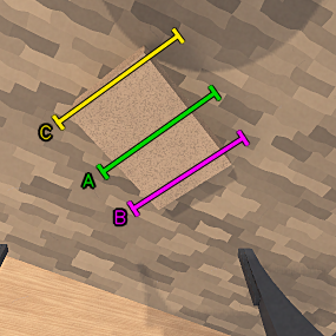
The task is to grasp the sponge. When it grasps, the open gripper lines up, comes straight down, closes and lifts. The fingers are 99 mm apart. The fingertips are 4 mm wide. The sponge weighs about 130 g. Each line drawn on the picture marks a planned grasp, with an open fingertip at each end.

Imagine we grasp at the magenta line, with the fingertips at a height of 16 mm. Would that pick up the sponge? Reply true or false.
true
